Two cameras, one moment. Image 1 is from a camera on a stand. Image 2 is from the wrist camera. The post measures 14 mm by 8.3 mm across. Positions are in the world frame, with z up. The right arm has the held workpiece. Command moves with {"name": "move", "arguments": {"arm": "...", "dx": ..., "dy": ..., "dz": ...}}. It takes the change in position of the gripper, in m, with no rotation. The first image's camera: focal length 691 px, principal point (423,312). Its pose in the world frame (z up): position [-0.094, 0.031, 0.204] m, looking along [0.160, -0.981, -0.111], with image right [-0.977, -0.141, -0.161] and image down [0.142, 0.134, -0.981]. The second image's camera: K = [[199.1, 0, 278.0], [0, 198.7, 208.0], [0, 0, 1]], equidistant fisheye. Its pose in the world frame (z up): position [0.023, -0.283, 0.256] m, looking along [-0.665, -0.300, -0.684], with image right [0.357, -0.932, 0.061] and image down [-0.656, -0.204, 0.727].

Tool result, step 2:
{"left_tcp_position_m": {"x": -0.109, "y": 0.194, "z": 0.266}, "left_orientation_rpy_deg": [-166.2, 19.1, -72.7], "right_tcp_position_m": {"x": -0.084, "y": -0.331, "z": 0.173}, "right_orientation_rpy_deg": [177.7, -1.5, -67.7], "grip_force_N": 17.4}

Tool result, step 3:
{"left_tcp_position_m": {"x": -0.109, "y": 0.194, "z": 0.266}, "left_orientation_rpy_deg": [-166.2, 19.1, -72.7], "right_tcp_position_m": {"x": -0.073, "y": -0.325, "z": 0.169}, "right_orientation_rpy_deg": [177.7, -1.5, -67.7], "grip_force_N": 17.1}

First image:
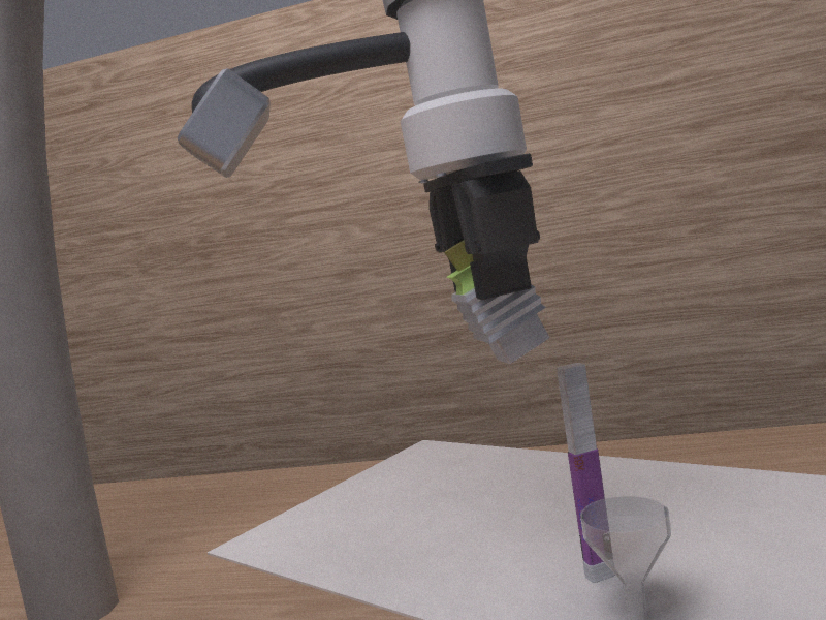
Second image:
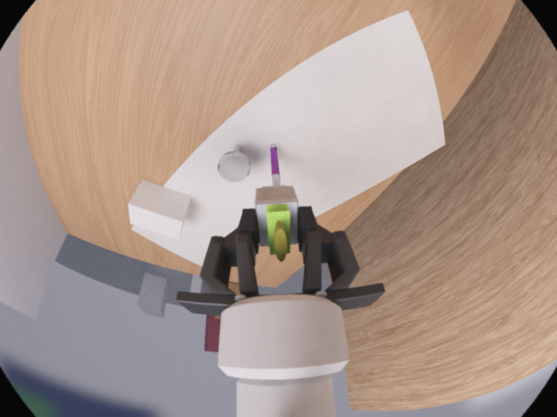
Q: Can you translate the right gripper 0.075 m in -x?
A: {"name": "move", "arguments": {"arm": "right", "dx": -0.075, "dy": 0.000, "dz": 0.000}}
